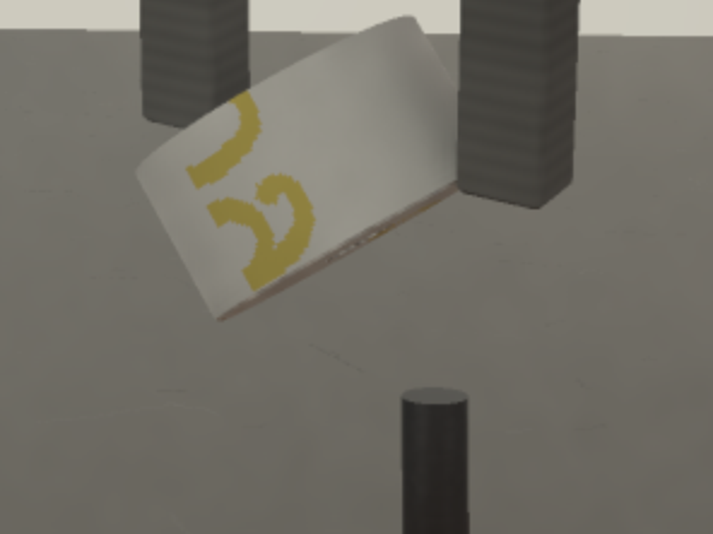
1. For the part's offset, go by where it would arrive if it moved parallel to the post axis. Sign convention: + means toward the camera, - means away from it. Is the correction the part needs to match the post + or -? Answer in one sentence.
The correction is -.
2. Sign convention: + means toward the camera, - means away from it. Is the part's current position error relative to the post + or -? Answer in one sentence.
The error is +.
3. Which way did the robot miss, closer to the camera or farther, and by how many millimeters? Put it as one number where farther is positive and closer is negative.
-3.1 mm
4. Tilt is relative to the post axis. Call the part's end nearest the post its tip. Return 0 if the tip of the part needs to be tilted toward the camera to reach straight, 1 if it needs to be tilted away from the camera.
1
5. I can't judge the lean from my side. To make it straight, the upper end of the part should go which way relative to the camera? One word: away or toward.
toward
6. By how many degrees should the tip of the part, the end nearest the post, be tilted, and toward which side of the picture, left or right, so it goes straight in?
29° to the left
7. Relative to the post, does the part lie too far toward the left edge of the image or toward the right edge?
It lies too far toward the left edge.
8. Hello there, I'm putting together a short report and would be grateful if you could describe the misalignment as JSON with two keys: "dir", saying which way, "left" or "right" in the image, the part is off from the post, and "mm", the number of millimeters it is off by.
{"dir": "left", "mm": 7.3}
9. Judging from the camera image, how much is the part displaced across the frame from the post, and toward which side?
7.3 mm toward the left
